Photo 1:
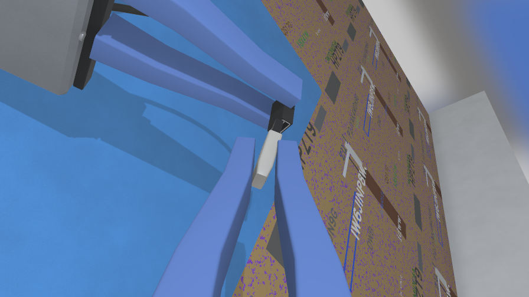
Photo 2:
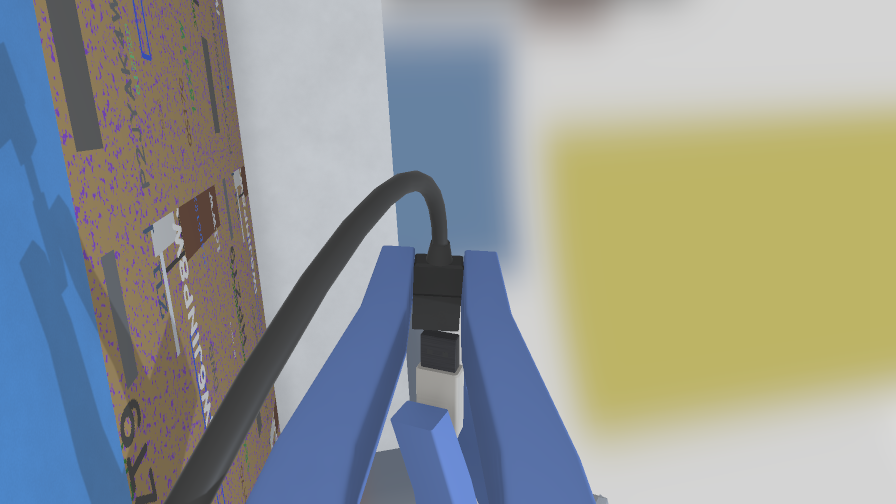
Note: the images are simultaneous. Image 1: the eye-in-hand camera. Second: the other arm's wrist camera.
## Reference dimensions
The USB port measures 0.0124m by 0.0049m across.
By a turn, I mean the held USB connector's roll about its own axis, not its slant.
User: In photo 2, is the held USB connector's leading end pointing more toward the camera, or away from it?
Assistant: toward

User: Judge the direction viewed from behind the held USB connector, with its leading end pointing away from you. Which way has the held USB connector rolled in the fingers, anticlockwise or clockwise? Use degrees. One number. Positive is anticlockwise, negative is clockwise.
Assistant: -14

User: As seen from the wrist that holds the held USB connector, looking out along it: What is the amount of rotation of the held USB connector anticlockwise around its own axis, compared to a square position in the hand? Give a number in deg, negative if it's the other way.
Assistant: -14

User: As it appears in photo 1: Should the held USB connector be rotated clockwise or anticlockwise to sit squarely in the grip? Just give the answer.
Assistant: anticlockwise
